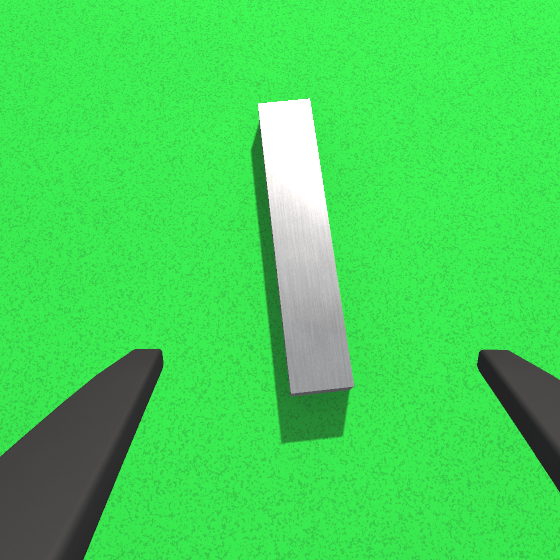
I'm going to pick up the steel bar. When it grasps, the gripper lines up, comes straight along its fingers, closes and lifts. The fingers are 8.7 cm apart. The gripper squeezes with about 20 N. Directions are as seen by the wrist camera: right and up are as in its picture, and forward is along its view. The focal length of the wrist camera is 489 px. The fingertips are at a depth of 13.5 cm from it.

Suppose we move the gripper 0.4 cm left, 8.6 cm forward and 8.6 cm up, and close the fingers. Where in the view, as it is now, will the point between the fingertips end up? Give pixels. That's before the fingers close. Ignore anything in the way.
[296, 137]

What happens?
The fingers miss it, and close on air.

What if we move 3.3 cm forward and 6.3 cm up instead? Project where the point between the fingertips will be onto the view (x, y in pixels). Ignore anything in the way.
[312, 160]

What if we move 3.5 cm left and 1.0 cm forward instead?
[199, 353]

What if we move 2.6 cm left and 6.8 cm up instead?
[226, 110]

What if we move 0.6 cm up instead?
[320, 336]

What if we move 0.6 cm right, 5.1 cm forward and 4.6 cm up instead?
[325, 216]

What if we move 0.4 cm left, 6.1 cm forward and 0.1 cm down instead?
[296, 337]
